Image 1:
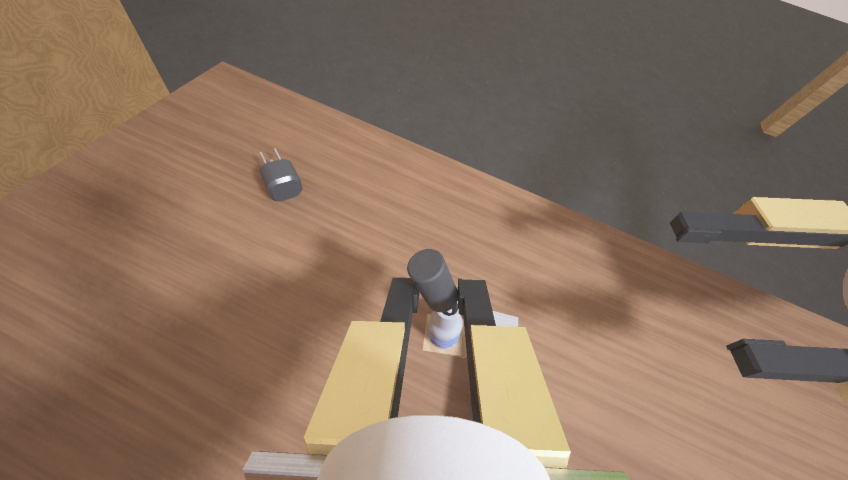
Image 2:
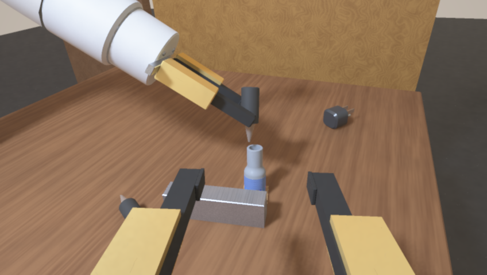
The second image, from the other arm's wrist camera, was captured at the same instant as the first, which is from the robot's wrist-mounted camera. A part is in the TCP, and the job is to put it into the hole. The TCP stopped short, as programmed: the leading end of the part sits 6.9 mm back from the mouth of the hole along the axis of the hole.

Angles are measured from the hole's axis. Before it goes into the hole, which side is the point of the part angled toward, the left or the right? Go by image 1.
It's angled toward the right.
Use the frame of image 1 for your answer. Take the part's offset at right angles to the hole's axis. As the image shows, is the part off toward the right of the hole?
Yes
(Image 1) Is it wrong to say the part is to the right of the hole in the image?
No
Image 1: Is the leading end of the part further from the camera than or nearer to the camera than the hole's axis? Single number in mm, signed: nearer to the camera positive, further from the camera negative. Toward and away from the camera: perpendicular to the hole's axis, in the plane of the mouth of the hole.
+5.7
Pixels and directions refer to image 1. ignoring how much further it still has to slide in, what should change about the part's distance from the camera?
make it farther
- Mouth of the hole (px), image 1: (448, 306)
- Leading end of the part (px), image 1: (449, 311)
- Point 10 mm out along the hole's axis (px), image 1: (450, 300)
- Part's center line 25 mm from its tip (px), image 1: (440, 293)
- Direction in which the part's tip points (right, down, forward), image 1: [0.27, 0.56, 0.78]
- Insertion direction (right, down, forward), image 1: [-0.01, 0.55, 0.83]
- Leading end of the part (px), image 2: (249, 141)
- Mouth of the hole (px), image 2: (254, 147)
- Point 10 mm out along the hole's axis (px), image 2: (254, 139)
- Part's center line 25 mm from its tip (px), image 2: (249, 118)
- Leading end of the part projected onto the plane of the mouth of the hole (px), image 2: (249, 147)
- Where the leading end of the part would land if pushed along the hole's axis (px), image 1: (449, 315)
